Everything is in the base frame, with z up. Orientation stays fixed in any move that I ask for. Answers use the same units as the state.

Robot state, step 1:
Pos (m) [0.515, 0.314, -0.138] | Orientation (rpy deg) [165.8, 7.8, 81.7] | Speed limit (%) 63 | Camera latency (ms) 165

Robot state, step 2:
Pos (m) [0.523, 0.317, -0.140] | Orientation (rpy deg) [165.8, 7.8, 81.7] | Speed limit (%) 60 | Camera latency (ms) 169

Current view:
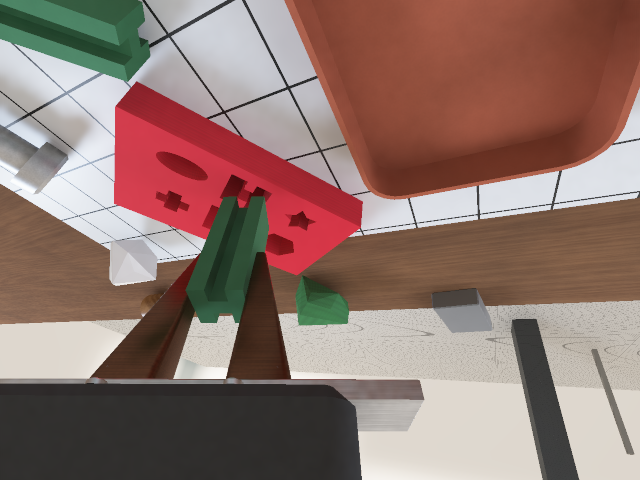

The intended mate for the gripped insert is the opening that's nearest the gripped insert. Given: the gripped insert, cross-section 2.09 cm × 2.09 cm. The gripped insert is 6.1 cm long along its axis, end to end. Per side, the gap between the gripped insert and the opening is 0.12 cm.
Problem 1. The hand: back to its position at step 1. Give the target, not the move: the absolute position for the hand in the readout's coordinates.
[0.515, 0.314, -0.138]

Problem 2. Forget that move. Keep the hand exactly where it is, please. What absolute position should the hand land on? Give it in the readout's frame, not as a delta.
[0.523, 0.317, -0.140]
